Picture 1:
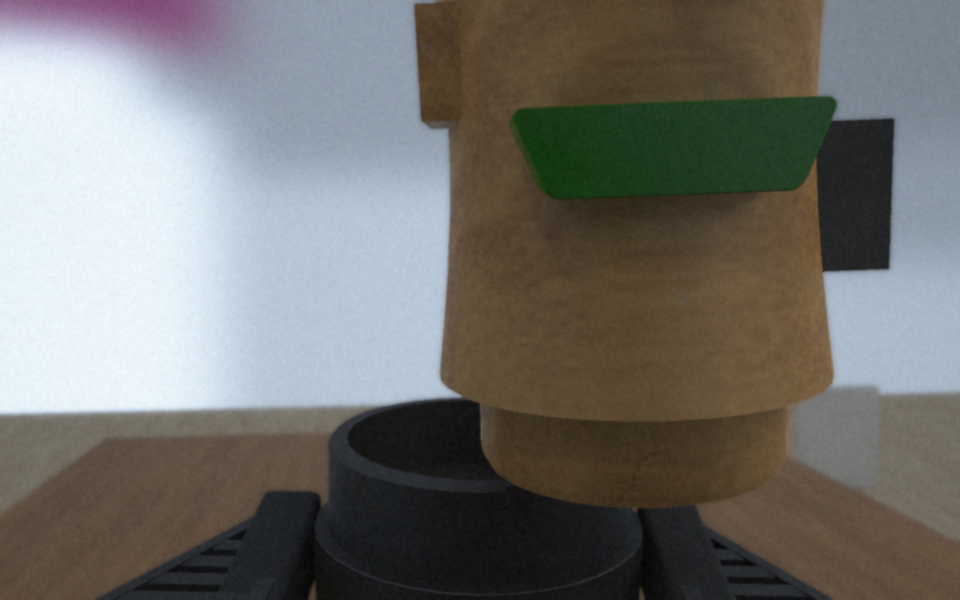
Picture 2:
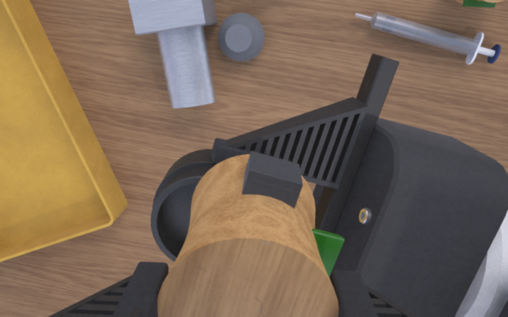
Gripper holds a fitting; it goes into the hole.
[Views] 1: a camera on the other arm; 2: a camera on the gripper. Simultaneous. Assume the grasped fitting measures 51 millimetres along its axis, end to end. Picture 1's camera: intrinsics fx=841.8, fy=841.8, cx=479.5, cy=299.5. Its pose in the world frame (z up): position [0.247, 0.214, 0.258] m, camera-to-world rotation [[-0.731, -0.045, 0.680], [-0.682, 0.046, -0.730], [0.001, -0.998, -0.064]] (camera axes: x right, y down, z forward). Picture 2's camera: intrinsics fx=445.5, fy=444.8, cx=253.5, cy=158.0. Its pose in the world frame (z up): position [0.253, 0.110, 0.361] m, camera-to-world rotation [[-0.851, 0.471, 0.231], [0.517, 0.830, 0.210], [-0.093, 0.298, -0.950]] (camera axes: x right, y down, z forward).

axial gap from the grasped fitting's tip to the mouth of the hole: 2.3 mm
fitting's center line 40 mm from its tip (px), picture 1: [624, 7]
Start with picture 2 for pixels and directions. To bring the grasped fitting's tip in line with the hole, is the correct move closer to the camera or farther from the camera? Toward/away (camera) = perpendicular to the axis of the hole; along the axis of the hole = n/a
farther
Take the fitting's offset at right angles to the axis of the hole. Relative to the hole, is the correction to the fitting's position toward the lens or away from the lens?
Away from the lens
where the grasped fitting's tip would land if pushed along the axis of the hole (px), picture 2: [253, 196]
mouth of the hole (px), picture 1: [480, 434]
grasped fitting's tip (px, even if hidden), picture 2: [253, 199]
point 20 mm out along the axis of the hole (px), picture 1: [483, 250]
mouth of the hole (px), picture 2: [202, 225]
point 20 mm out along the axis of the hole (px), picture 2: [193, 259]
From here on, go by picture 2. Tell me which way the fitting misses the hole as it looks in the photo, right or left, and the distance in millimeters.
Right, 13.9 millimeters
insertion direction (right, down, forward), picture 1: [-0.02, 0.99, 0.14]
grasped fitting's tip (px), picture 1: [629, 452]
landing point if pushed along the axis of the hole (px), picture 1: [628, 476]
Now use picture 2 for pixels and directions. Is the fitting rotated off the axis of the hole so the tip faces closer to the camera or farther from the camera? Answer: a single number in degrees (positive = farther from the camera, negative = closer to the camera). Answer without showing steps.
-3.3
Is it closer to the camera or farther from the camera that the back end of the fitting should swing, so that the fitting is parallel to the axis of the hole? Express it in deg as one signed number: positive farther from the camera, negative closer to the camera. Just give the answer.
-3.3
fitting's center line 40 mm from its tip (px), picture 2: [249, 281]
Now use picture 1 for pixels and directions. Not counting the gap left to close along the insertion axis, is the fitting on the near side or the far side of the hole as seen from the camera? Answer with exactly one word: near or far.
near
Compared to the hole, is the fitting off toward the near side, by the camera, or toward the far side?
Toward the near side, 11.3 mm.
